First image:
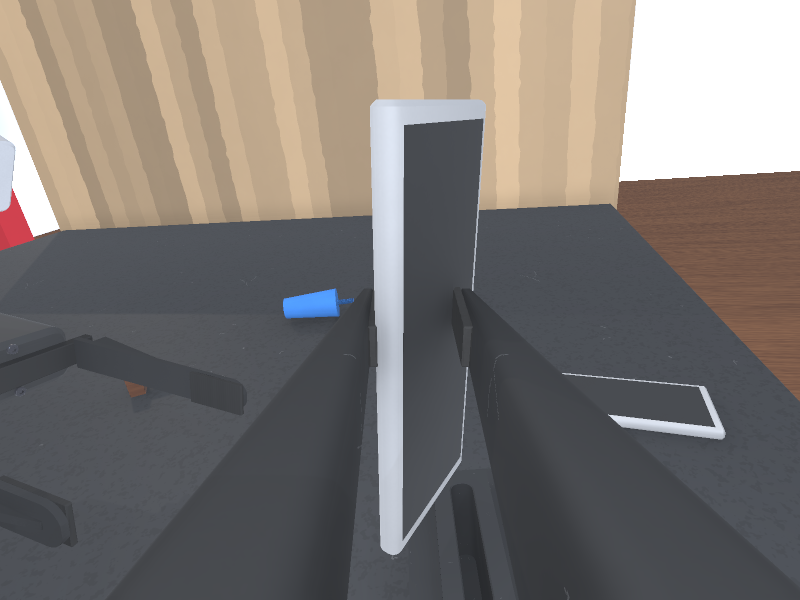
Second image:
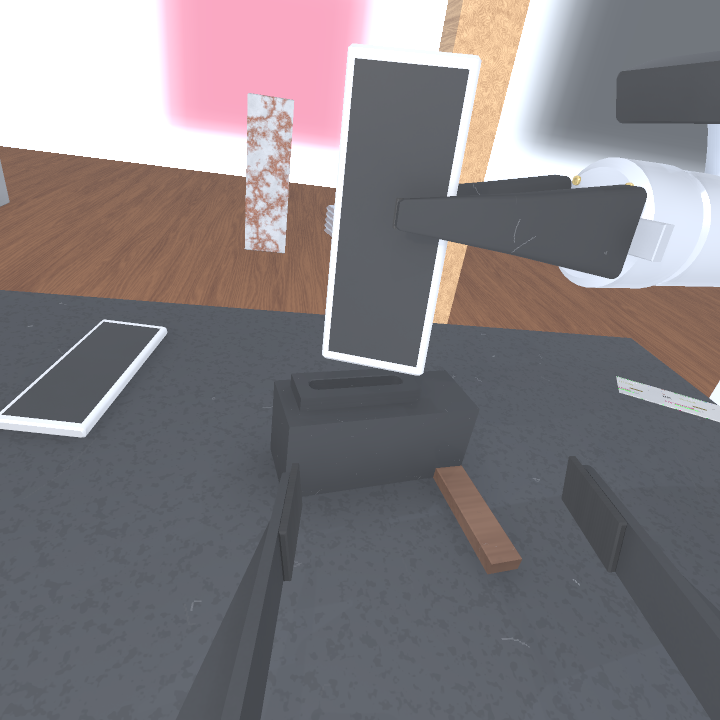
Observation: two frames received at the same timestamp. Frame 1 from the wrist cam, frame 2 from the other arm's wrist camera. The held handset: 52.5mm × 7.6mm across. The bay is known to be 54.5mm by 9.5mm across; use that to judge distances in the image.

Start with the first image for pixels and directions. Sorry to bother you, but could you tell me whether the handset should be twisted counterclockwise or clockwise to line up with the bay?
Counterclockwise

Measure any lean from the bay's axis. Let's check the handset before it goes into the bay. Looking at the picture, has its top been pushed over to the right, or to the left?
Right

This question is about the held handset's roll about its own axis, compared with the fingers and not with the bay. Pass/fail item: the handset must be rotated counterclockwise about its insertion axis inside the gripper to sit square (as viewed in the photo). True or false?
True

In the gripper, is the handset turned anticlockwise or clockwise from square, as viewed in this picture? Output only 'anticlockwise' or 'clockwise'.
clockwise

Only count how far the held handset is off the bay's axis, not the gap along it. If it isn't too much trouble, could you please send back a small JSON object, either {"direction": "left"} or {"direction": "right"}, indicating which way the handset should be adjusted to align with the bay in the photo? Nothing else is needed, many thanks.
{"direction": "right"}

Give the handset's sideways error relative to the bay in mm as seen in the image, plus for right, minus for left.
-15.6 mm

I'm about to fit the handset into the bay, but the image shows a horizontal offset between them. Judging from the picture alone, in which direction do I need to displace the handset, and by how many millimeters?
Right, 15.6 mm.
